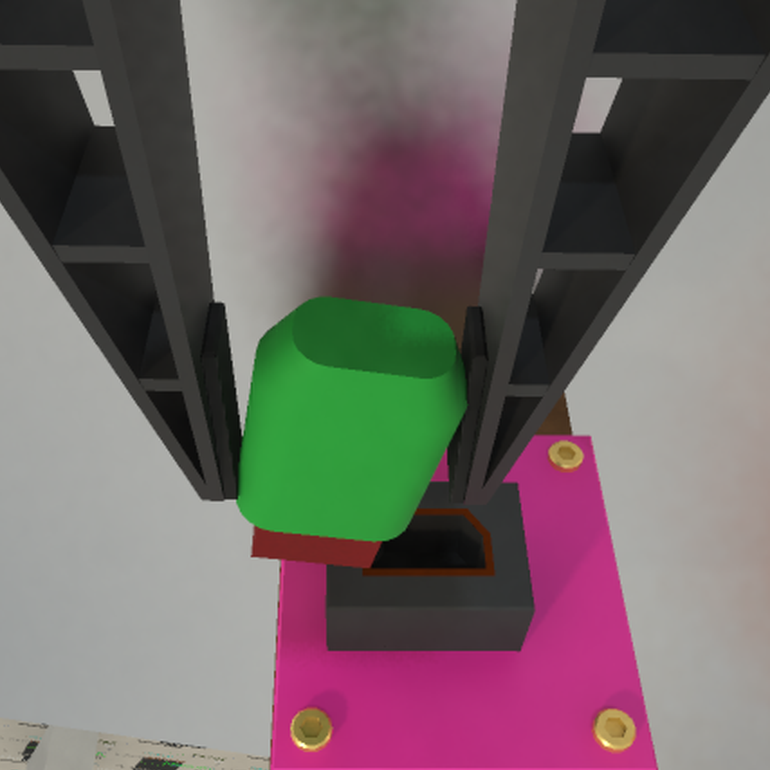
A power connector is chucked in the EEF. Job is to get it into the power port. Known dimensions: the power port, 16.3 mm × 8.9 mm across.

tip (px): (311, 535)
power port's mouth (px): (426, 541)
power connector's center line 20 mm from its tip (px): (336, 457)
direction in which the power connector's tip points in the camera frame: [-0.18, 0.55, 0.82]
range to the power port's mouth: 13.3 cm
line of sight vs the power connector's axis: 28°
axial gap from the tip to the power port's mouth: 8 mm
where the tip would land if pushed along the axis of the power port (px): (313, 564)
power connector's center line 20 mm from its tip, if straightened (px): (307, 446)
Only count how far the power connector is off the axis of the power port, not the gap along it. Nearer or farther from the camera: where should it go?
farther
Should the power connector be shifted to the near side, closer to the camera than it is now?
No
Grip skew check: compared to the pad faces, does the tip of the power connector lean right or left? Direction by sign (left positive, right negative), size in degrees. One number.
+10
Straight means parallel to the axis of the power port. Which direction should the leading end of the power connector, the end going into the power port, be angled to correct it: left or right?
right
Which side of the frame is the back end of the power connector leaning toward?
Right
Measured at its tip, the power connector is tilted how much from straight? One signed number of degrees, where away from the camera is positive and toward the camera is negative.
+4°
